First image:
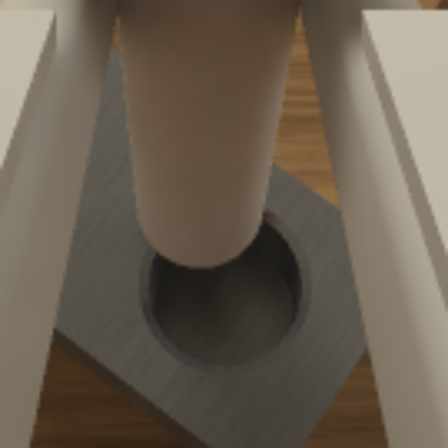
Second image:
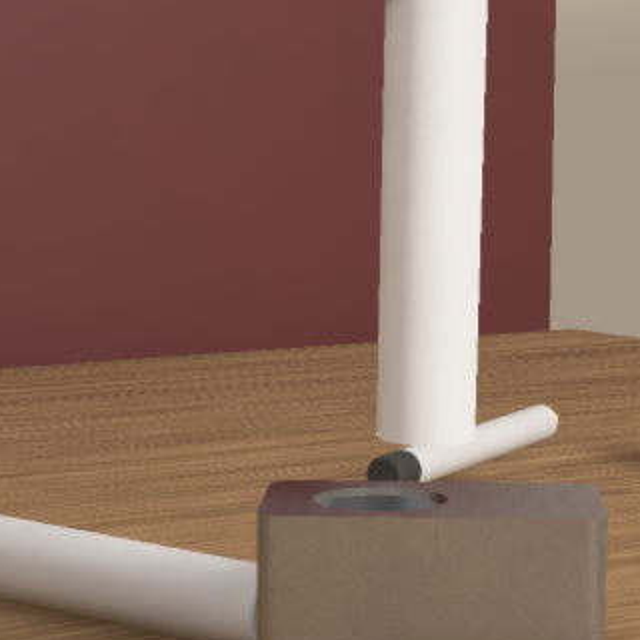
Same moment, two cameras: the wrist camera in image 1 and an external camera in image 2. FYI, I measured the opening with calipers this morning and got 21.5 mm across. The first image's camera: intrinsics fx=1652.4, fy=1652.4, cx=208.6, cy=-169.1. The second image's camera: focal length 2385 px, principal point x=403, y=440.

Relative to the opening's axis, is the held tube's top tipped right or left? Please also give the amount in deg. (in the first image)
0.8 degrees right
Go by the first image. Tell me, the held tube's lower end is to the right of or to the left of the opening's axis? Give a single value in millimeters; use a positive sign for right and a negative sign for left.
-3
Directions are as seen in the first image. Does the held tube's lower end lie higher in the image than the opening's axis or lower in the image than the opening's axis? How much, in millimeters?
9 mm higher
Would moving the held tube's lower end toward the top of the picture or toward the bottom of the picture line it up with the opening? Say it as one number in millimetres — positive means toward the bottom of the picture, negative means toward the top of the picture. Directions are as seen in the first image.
9
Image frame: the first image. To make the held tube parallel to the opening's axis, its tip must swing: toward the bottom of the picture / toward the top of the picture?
Up
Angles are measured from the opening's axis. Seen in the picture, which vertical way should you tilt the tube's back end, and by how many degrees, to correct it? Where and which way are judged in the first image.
Down, 2.4°
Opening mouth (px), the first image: x=225, y=284
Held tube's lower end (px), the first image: x=200, y=203
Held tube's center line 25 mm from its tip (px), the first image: x=202, y=152
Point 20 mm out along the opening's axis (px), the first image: x=226, y=259
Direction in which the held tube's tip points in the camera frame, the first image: [-0.01, 0.45, 0.89]
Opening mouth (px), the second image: x=380, y=498
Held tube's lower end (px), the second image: x=425, y=436
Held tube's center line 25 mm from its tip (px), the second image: x=429, y=293
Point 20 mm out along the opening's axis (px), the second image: x=381, y=386
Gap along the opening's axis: 12 mm
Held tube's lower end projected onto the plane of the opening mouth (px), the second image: x=424, y=504
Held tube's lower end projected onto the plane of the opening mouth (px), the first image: x=200, y=220
